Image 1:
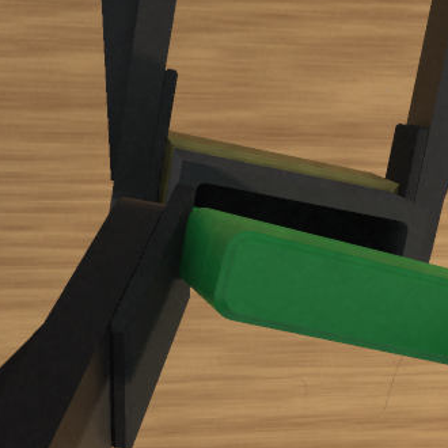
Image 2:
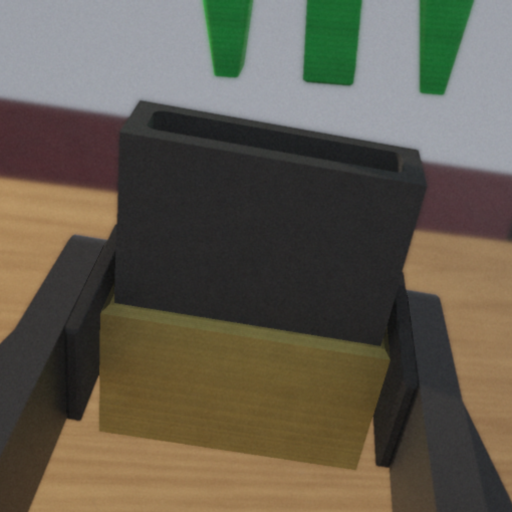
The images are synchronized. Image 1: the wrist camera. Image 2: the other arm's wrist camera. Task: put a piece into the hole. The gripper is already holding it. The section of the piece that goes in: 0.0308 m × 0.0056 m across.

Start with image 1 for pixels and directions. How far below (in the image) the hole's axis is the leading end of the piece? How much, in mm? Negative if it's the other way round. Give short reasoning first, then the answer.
Leading end at (272, 247), hole at (302, 225)
Gap along the axis ≈ 7.7 mm
Pushed straight in, it lands at (265, 238)
Its miss has a component of 12.1 px down in the image
Scale that way ≈ 6.82 px/mm
Offset = 12.1 / 6.82 = 1.8 mm
=> 1.8
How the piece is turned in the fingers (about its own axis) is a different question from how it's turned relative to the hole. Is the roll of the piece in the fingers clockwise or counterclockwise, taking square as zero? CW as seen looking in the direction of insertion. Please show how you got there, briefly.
Across its leading end, its midline runs from (267, 266) to (277, 227)
Square in the fingers, that would run from (269, 267) to (275, 227)
So it's rolled about 6° clockwise
=> Clockwise
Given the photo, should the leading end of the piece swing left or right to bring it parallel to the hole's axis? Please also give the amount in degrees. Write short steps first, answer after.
Leading end at (272, 247)
30 mm back along its center line: (342, 284)
If it were straight, that would be at (309, 291)
The difference has a component of 33.6 px right
At about 8.85 px/mm, that's 33.6 / 8.85 = 3.8 mm
Its tail end leans asin(3.8 / 30) = 7° that way, so its leading end points left
=> 7° right
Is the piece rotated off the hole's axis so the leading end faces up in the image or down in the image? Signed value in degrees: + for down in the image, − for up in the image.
1
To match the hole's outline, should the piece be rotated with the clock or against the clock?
against
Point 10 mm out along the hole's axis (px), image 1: (314, 235)
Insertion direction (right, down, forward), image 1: [-0.25, -0.26, 0.93]
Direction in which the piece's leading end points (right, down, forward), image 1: [-0.37, -0.23, 0.90]
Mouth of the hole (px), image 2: (278, 141)
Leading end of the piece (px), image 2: (329, 78)
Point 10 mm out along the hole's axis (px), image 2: (291, 58)
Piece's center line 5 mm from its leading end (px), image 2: (332, 35)
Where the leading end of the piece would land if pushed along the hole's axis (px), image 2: (317, 139)
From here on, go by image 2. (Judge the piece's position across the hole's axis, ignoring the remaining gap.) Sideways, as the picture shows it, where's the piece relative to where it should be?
Too far right
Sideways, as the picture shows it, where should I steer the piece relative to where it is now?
Further left
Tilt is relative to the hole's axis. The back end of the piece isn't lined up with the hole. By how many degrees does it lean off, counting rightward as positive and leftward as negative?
-7°
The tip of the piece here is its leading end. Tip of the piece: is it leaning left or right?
Right.
